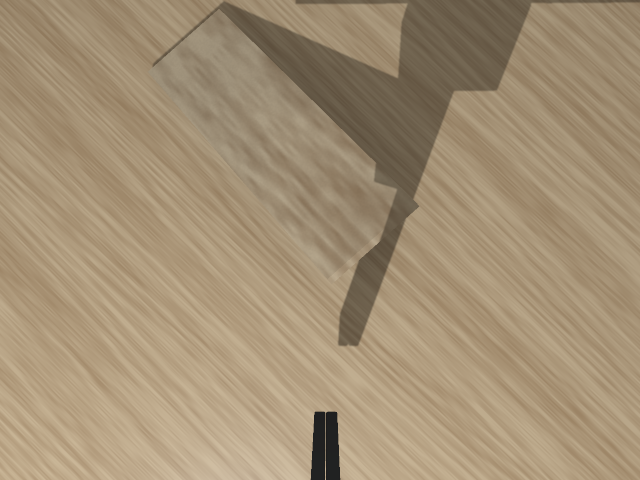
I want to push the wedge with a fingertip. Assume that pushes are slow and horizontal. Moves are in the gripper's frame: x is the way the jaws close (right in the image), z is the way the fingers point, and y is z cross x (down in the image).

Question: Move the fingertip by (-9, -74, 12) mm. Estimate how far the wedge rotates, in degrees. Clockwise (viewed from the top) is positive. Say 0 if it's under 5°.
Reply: -15

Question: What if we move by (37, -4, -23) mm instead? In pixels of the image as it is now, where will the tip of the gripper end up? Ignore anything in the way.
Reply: (467, 463)

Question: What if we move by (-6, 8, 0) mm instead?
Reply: (306, 447)

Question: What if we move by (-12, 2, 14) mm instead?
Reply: (291, 406)

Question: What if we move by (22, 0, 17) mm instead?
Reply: (388, 398)

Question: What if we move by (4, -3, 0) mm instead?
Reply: (338, 414)
